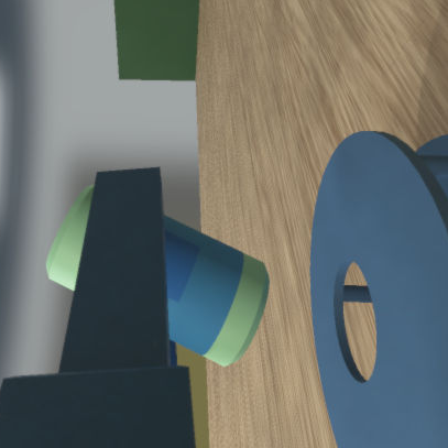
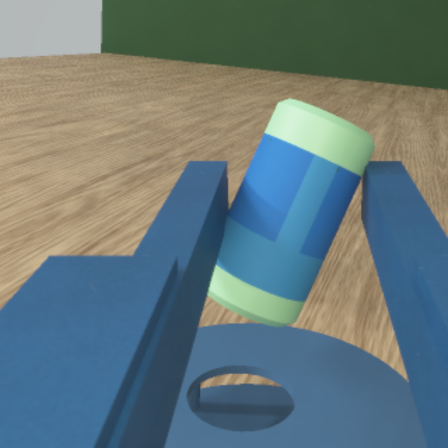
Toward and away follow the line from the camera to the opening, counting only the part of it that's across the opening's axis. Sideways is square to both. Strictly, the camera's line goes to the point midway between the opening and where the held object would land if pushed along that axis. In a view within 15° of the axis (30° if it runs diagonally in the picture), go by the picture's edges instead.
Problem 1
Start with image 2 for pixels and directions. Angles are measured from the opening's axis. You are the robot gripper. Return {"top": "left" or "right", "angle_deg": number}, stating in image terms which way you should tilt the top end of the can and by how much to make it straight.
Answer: {"top": "left", "angle_deg": 20.0}
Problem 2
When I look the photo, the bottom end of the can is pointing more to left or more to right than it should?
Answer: left
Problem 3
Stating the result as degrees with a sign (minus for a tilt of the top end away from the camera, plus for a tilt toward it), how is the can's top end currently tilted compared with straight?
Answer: -12.3°
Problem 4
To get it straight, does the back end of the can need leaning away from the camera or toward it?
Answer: Toward the camera
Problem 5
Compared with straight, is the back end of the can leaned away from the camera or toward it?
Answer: Away from the camera
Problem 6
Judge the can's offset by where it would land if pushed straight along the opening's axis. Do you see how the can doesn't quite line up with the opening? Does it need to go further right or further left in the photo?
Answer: It needs to go further right.
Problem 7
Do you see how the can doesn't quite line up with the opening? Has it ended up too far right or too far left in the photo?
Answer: It's ended up too far left.
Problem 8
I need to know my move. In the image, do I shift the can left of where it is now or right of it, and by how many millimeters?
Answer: Right of it, 1.0 mm
